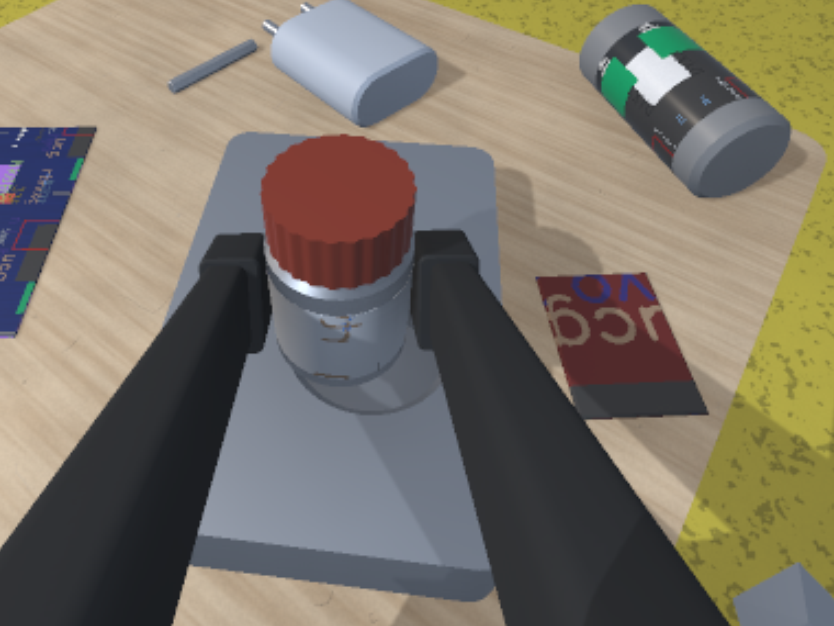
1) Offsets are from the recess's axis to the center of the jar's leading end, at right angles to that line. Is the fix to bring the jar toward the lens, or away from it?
Away from the lens, 3 mm.
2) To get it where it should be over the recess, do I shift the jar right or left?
right
